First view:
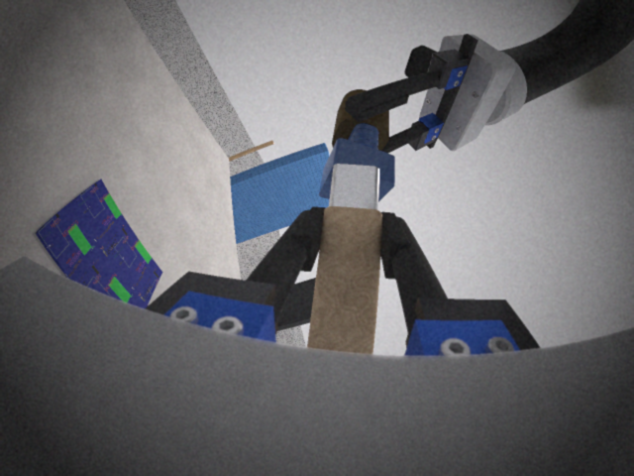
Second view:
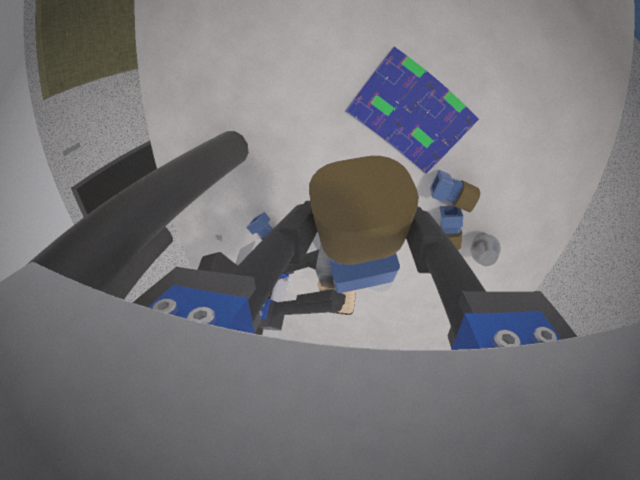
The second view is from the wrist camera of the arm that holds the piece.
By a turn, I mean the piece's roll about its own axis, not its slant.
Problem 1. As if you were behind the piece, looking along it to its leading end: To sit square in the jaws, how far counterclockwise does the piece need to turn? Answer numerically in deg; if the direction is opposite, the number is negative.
-16

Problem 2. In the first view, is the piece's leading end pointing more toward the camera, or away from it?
Toward
